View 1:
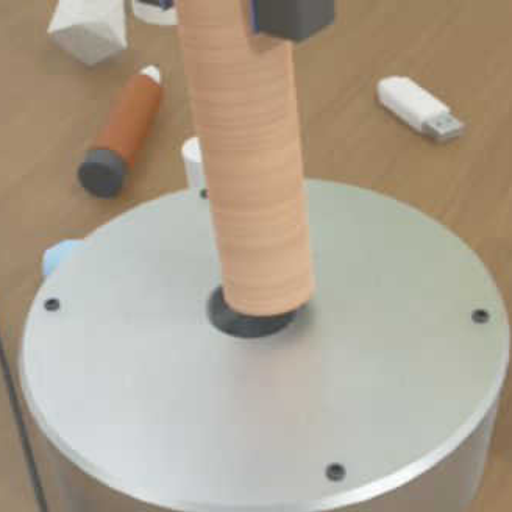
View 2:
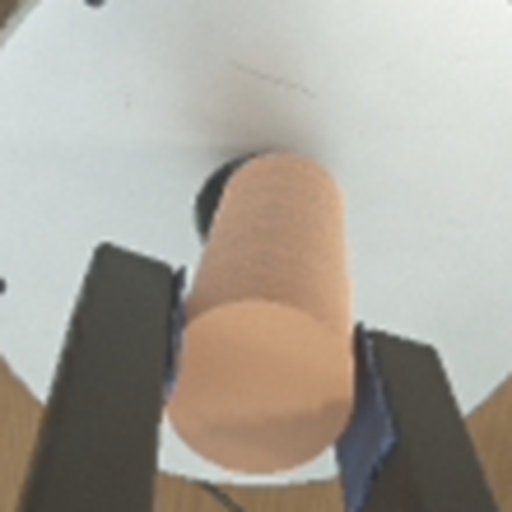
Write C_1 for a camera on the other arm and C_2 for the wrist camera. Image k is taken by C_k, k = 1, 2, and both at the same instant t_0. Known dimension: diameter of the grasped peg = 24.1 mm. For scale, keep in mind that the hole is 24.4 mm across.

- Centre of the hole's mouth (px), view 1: [252, 305]
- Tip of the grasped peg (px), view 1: [269, 290]
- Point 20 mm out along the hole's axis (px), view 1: [247, 246]
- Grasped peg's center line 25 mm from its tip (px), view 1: [257, 204]
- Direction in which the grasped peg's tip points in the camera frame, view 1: [0.12, 0.77, 0.63]
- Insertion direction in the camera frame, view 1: [0.05, 0.66, 0.75]
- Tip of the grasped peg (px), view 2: [282, 211]
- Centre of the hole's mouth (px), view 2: [258, 214]
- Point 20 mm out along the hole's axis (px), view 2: [266, 255]
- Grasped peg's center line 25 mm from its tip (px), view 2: [277, 245]
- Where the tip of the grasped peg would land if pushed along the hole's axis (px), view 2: [280, 203]
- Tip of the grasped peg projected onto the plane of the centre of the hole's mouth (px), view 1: [269, 302]

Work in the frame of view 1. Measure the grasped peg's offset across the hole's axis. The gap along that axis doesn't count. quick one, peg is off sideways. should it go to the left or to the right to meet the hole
to the left

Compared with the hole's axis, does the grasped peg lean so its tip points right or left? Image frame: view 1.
Right

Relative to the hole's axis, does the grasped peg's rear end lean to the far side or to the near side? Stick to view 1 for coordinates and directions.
Far side
